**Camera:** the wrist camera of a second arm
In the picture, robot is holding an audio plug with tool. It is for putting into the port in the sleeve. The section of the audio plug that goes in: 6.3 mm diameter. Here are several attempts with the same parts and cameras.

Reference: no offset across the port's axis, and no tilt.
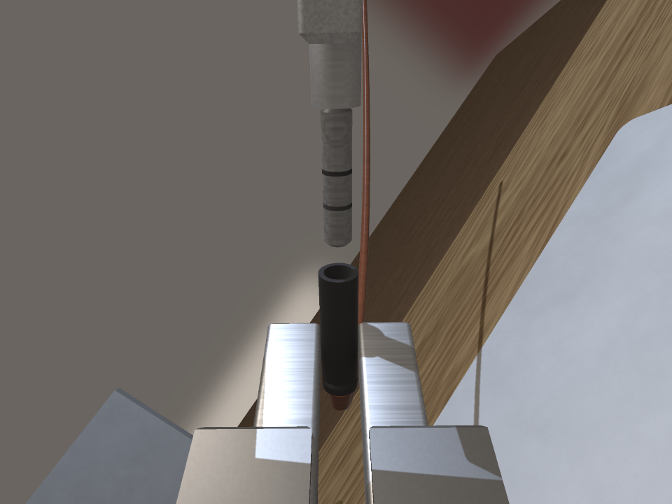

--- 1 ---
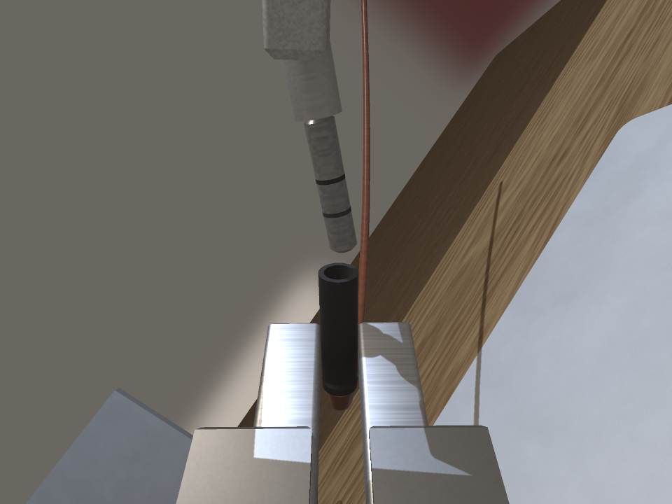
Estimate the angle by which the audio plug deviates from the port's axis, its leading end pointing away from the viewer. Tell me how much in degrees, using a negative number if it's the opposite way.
0
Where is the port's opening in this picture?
[338, 272]
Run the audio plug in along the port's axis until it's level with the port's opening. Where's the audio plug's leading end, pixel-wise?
[344, 271]
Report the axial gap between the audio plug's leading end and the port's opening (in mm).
6.2 mm

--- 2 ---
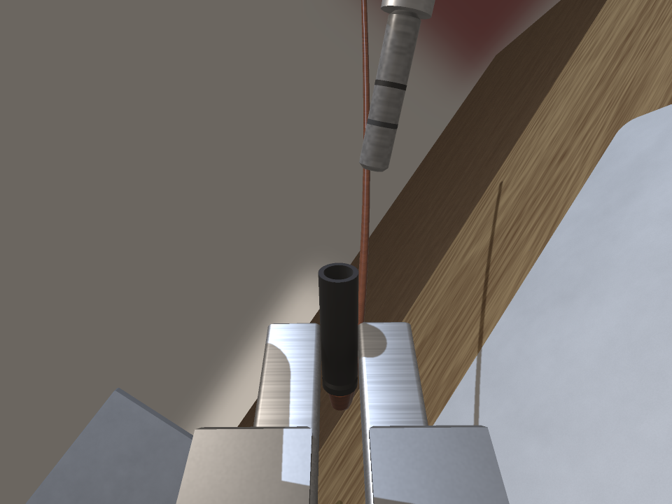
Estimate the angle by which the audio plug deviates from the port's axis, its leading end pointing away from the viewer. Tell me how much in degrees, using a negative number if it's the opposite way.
-7
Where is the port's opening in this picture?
[338, 272]
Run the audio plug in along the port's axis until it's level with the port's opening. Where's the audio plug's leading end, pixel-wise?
[370, 269]
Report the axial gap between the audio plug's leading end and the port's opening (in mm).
24.3 mm

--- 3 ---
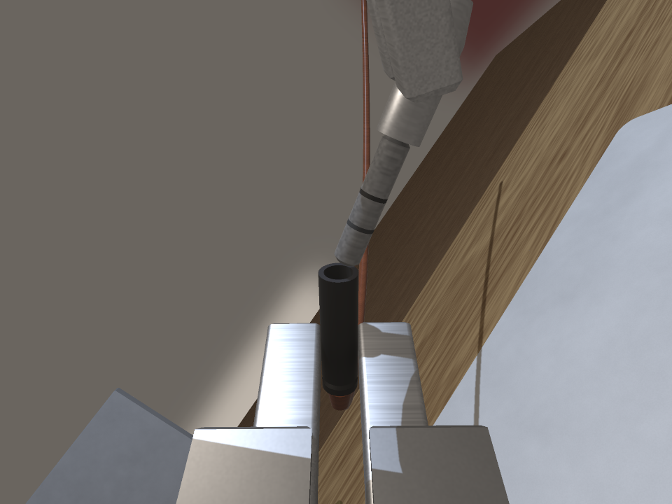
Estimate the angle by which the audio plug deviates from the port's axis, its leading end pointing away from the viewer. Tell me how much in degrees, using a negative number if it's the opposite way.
-4
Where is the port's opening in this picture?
[338, 272]
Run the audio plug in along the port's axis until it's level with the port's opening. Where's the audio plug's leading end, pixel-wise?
[345, 272]
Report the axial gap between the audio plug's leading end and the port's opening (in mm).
2.9 mm

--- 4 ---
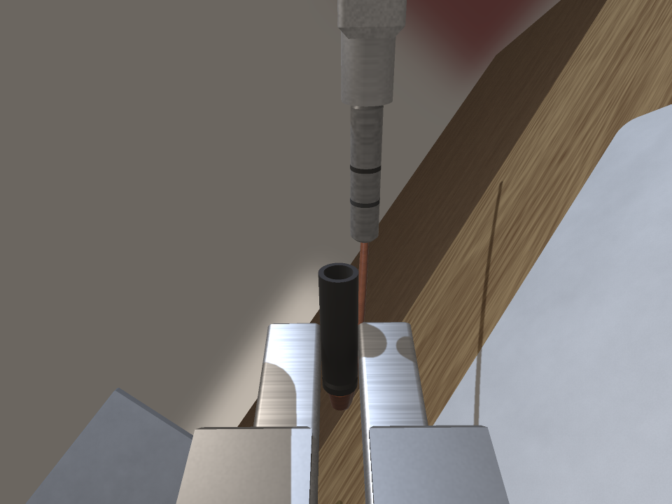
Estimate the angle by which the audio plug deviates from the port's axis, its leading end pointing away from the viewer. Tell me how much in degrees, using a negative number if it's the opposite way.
+5
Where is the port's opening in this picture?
[338, 272]
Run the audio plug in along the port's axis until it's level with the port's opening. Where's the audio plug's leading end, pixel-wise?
[363, 272]
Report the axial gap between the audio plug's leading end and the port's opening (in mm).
8.8 mm

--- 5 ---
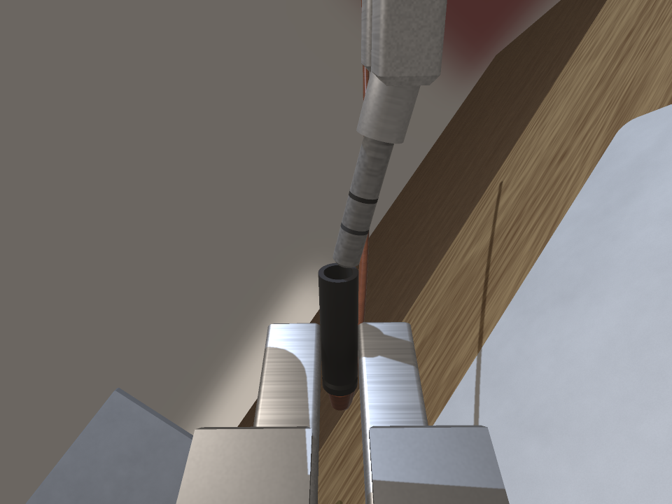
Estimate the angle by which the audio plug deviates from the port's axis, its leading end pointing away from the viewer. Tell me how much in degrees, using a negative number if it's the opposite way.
+1
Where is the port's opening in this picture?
[338, 272]
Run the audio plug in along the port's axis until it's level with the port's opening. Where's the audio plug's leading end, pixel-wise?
[345, 273]
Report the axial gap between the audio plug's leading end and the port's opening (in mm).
2.7 mm

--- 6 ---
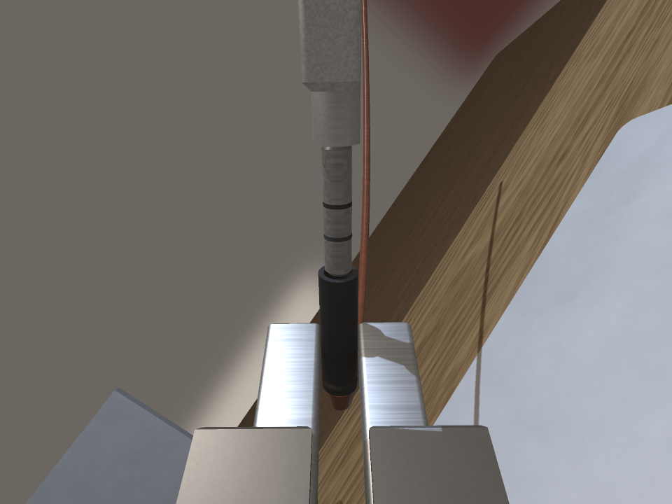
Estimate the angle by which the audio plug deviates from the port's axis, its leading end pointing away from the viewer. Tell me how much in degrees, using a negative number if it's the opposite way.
-2
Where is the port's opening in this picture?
[338, 272]
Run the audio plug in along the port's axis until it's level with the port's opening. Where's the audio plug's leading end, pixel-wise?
[338, 272]
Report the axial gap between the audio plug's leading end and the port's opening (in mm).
0.2 mm

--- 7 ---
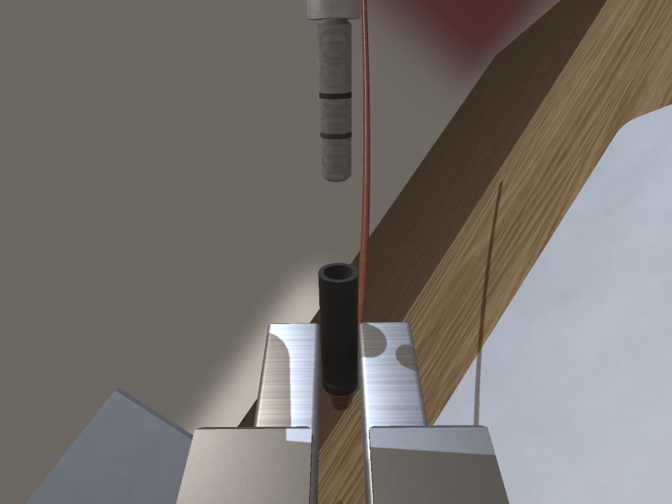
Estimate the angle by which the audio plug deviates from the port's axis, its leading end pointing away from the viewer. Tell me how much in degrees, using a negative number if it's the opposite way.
-1
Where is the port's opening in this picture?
[338, 272]
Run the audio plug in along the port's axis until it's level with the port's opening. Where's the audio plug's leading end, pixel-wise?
[337, 271]
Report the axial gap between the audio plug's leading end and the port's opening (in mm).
22.6 mm
